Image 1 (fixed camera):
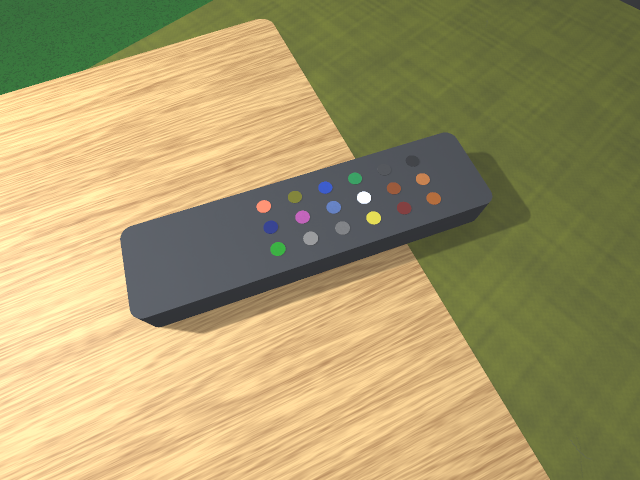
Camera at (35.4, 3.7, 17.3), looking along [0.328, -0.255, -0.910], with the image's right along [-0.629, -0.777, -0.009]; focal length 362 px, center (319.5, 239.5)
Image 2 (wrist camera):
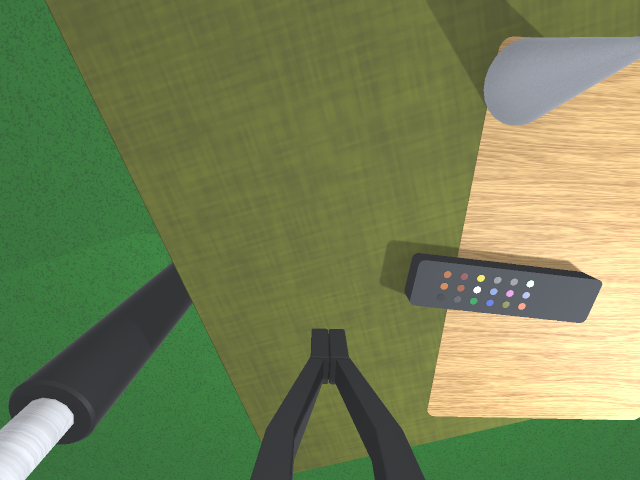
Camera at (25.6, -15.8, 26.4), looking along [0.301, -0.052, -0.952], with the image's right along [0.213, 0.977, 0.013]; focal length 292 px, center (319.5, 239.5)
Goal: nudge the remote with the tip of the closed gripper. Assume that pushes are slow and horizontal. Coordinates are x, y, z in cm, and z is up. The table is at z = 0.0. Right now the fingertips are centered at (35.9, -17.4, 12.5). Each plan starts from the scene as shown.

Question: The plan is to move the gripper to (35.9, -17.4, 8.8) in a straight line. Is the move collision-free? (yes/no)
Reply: yes

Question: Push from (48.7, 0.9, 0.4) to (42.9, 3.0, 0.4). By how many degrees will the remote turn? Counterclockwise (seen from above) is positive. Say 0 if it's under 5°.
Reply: 22

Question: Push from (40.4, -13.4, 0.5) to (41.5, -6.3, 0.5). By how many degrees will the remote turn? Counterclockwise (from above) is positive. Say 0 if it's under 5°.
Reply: 0

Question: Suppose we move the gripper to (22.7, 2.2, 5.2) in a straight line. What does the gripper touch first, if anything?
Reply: The steel cone

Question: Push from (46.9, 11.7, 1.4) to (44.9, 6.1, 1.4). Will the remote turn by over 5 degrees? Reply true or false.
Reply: false

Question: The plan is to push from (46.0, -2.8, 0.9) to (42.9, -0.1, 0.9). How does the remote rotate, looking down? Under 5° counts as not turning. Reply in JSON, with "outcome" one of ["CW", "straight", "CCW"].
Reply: {"outcome": "CCW"}
